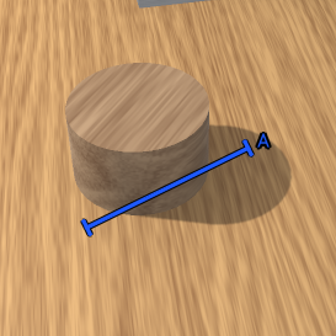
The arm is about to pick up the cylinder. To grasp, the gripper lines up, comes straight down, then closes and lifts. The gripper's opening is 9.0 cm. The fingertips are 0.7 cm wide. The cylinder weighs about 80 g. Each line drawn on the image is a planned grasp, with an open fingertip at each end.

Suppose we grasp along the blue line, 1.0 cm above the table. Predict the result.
It slips out as the fingers close.
